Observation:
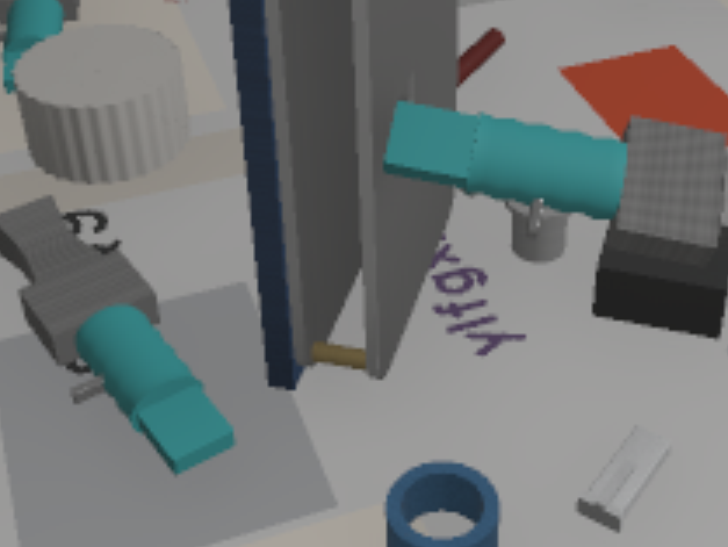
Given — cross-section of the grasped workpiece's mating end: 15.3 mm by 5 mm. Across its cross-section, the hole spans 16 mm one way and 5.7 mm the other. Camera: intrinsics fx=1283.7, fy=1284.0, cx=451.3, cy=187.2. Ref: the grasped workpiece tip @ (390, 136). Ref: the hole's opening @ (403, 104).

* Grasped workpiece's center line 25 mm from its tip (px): (504, 158)
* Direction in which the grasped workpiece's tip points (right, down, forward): [-0.98, -0.19, -0.01]
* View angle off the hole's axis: 77°
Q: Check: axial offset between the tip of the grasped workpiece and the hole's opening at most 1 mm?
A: Yes
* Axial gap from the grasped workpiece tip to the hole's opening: 0.9 mm
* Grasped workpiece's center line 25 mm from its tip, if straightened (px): (504, 152)
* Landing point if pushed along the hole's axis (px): (385, 135)
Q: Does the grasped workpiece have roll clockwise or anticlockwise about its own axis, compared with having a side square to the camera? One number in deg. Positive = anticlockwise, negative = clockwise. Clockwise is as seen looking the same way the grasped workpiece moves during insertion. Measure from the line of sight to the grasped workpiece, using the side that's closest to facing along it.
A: -28
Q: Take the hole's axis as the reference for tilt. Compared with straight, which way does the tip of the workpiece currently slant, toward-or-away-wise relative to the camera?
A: Toward the camera
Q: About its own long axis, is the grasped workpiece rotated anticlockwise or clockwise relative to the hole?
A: Anticlockwise
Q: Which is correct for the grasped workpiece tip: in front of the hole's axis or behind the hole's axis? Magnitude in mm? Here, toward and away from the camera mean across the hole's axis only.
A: Unclear from this view: somewhere between 17.0 mm in front and 2.0 mm in front. I'd look again from closer, or from another side.
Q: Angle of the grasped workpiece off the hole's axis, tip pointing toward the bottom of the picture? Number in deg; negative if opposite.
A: -3
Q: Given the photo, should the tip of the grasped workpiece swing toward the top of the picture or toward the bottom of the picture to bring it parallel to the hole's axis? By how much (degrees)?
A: 3° down
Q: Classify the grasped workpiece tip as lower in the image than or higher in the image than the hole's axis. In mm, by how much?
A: 7.3 mm lower
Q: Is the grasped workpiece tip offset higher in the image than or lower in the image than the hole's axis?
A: Lower
